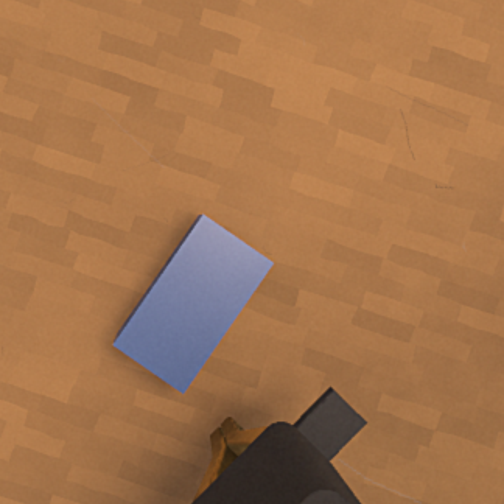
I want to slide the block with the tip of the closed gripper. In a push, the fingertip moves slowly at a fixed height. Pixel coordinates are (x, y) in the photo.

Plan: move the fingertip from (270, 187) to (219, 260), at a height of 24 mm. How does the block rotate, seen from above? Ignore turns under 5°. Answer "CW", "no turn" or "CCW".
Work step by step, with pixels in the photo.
In the photo, it goes mostly down.
The center of mass is at (191, 300).
The push's line passes through the center of mass.
Pushing down, through the center of mass, slides it with almost no turn.
Answer: no turn
